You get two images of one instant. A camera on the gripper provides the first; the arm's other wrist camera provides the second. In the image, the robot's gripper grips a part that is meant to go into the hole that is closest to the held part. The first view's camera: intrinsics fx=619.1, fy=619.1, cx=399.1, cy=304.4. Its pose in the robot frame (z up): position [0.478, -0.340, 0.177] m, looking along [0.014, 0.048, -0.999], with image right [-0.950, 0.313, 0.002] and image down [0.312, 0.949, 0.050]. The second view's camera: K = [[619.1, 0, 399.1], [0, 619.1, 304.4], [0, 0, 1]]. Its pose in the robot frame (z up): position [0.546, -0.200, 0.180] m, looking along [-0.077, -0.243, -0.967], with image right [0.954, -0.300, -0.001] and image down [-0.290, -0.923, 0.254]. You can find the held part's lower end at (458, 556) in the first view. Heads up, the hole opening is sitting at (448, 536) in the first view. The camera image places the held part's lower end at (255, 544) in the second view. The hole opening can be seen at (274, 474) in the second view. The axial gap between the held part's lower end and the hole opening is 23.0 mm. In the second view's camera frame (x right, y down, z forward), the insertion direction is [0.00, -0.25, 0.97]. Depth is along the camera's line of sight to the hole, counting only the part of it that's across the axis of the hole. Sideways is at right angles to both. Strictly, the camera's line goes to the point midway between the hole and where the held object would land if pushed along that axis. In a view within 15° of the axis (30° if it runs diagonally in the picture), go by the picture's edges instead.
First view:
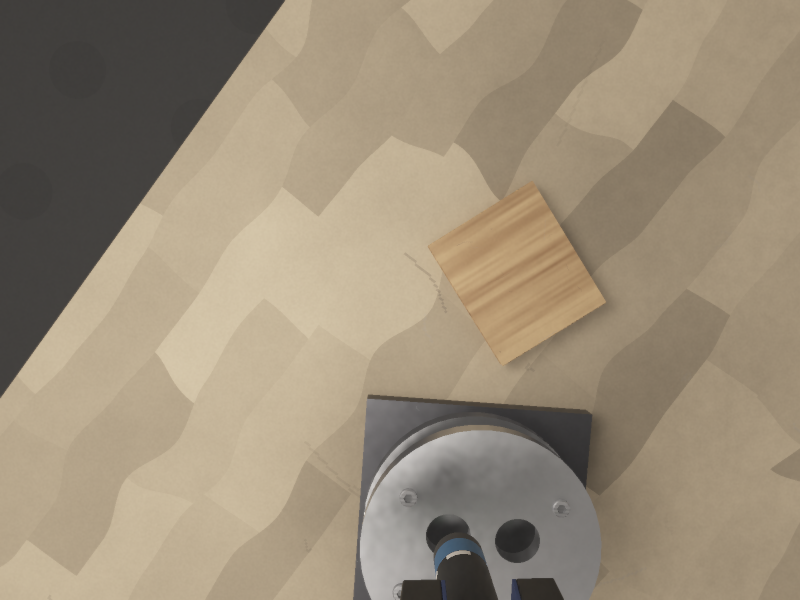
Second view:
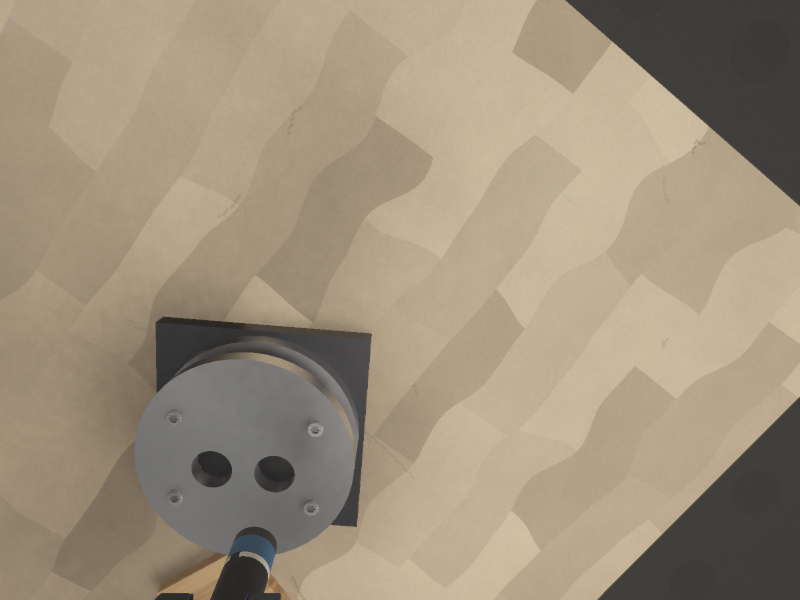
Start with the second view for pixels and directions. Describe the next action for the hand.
Shift the part 1.7 mm to the left and 5.4 mm nearer to the camera. Then guide it straight in.
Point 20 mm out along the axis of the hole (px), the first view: (455, 575)
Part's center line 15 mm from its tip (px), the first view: (466, 590)
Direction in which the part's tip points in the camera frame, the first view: [0.00, -0.03, 1.00]
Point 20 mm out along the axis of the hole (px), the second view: (258, 516)
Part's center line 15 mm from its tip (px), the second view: (240, 588)
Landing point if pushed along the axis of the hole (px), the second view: (274, 492)
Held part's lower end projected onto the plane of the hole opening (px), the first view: (449, 513)
